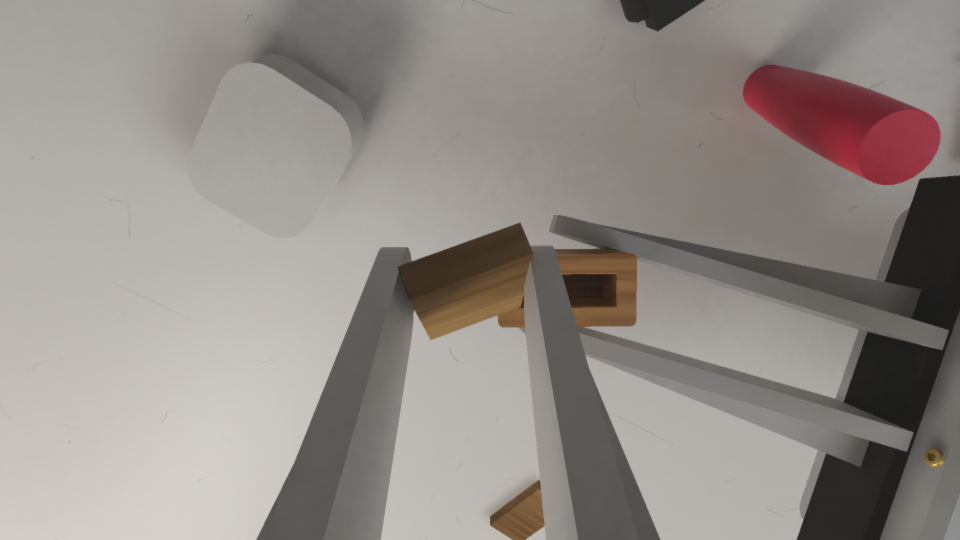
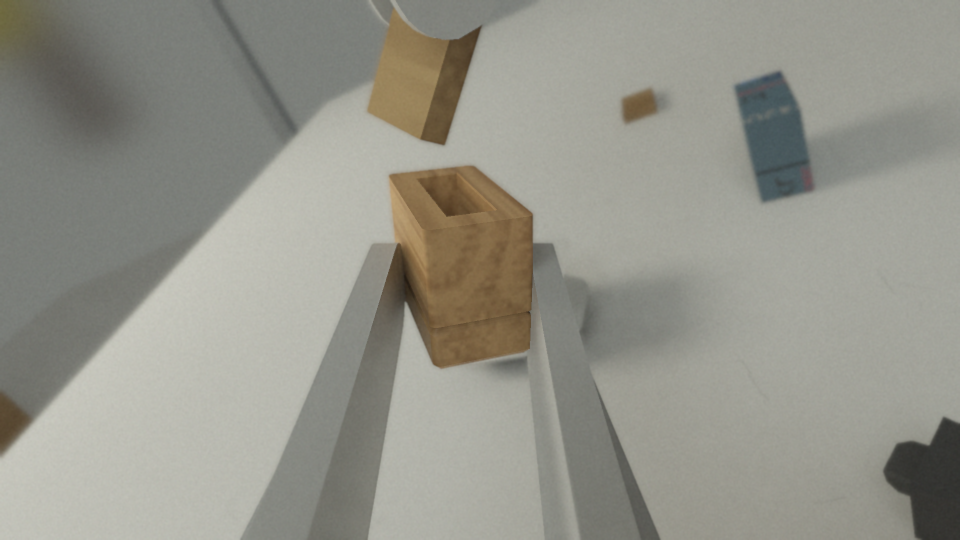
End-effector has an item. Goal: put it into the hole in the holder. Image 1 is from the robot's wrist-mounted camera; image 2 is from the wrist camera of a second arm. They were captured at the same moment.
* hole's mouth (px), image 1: x=567, y=290
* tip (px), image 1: x=471, y=311
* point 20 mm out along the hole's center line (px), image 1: x=581, y=301
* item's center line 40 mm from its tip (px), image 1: x=465, y=261
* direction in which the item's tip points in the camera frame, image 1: [0.01, 0.28, 0.96]
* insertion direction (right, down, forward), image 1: [0.00, -0.09, 1.00]
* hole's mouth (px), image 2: x=452, y=192
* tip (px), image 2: x=403, y=128
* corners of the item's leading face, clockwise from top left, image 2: x=365, y=112, x=390, y=118, x=445, y=146, x=419, y=140
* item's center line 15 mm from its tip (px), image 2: x=424, y=57
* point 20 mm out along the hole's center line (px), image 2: x=446, y=77
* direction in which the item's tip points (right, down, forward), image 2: [-0.32, 0.90, 0.29]
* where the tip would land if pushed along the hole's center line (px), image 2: x=406, y=163
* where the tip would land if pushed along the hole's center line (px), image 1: x=471, y=306
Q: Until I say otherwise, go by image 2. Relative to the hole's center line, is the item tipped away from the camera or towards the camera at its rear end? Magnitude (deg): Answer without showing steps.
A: away, 5.1°
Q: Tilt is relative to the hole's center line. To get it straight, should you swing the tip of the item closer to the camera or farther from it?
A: farther
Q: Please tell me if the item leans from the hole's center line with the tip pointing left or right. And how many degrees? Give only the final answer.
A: left, 20.8°
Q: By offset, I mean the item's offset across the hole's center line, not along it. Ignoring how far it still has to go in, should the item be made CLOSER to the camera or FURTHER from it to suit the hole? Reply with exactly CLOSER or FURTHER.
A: CLOSER
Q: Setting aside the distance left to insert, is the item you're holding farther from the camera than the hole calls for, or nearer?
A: Farther
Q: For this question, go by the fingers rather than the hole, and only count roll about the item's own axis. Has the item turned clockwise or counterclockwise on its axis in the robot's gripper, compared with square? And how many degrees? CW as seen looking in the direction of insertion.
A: counterclockwise, 20.3°
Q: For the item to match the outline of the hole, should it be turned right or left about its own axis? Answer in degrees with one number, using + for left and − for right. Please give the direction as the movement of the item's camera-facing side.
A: 20.3
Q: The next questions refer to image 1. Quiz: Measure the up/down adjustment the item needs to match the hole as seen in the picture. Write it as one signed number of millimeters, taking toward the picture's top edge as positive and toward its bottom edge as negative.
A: +4 mm
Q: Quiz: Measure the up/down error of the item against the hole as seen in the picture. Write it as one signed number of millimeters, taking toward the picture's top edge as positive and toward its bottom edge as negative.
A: -4 mm
